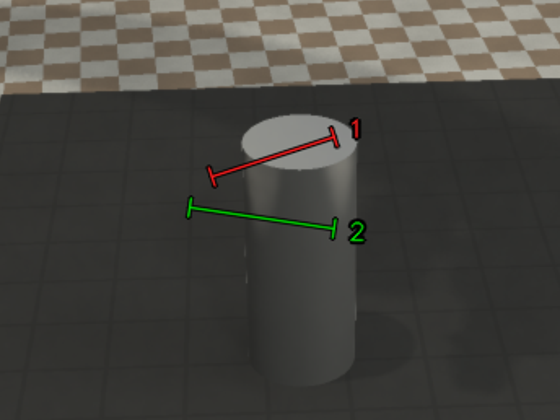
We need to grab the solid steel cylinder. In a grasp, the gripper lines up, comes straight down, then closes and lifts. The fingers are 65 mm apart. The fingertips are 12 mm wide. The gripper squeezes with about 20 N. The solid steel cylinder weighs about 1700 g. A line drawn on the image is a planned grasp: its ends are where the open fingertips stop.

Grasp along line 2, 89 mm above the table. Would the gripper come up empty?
Yes.
